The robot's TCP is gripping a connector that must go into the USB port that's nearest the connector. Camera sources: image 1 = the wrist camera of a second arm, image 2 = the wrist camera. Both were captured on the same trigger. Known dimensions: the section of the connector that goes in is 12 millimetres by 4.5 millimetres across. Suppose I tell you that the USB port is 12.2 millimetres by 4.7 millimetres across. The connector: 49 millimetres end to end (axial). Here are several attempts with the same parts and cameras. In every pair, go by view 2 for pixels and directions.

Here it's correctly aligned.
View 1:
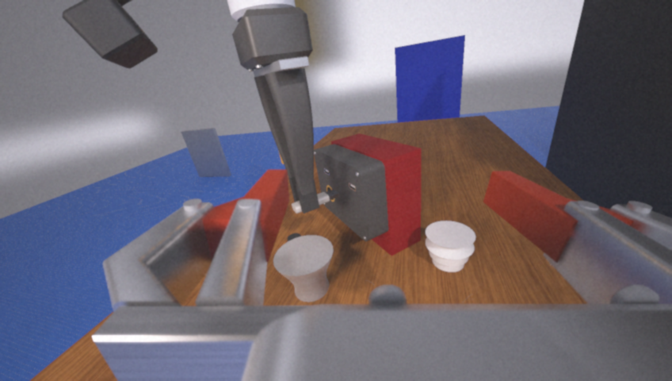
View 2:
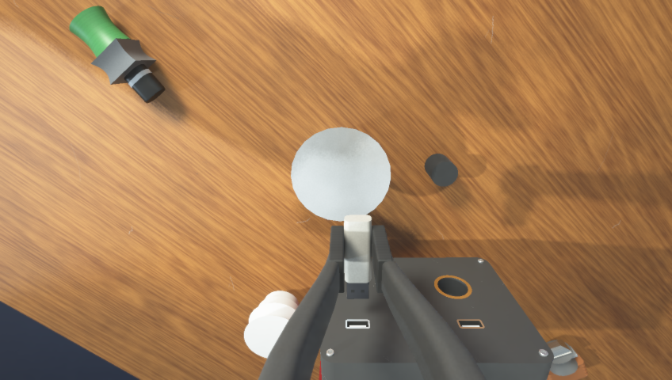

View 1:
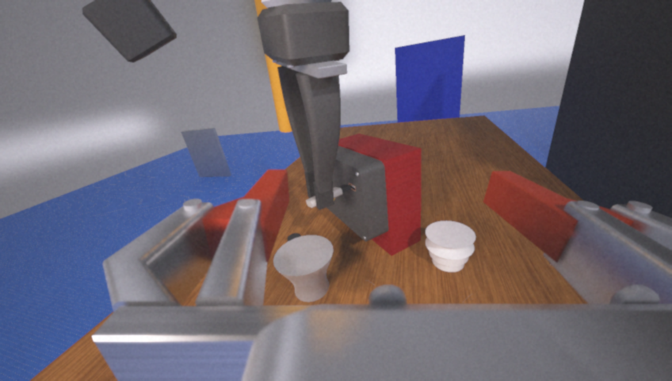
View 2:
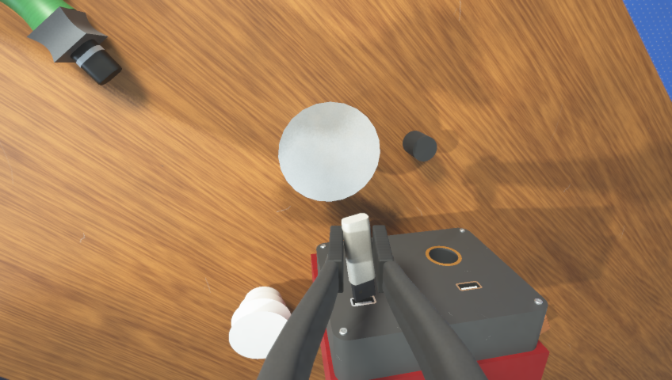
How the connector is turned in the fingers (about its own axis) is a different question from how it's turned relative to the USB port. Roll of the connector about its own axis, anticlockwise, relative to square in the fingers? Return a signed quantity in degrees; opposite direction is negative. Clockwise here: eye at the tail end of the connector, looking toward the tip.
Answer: 22
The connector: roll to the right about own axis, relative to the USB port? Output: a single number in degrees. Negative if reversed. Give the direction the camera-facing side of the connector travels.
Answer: 11
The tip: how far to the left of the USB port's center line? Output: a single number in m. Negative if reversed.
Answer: -0.001
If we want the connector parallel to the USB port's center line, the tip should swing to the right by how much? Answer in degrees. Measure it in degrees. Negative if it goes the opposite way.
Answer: -6
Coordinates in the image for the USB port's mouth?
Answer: (363, 300)

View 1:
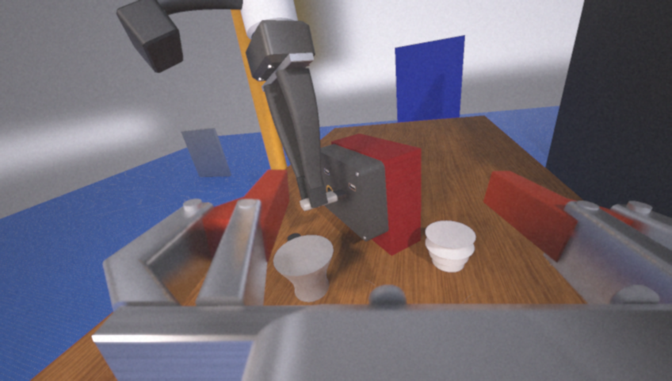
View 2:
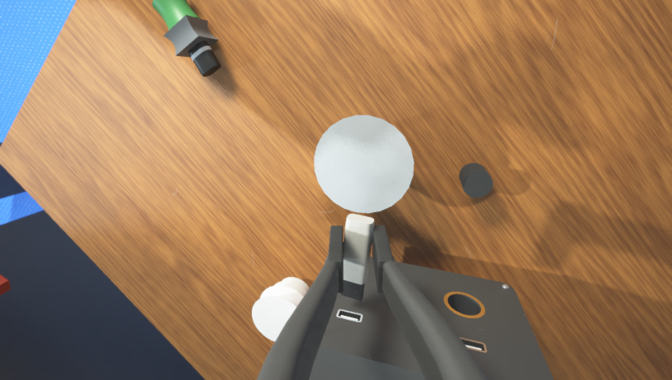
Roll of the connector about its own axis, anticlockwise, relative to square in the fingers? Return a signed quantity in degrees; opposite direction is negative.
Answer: -18
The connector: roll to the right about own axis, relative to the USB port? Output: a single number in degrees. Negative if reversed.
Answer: -5
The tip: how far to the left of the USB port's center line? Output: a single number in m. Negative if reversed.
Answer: 0.000
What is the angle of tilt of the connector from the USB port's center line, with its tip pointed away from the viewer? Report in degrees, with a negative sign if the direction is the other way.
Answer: 3
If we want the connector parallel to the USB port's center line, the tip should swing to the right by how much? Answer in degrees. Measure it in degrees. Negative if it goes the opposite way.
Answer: 0
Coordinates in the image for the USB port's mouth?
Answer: (349, 315)

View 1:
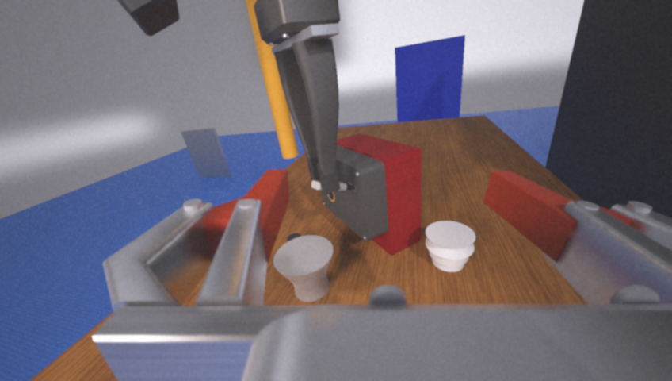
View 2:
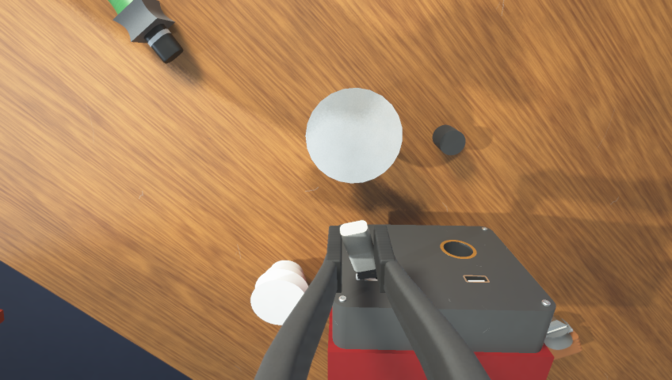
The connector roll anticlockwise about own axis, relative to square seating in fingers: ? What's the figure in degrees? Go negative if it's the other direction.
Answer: 5
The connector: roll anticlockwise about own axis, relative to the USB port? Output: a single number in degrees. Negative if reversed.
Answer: 2
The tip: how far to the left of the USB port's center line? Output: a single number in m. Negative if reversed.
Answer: -0.001
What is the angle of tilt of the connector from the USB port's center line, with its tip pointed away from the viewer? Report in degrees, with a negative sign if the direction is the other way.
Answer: 26
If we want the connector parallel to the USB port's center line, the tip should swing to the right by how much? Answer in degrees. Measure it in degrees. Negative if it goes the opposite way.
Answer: -11
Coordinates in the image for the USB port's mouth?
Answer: (367, 276)
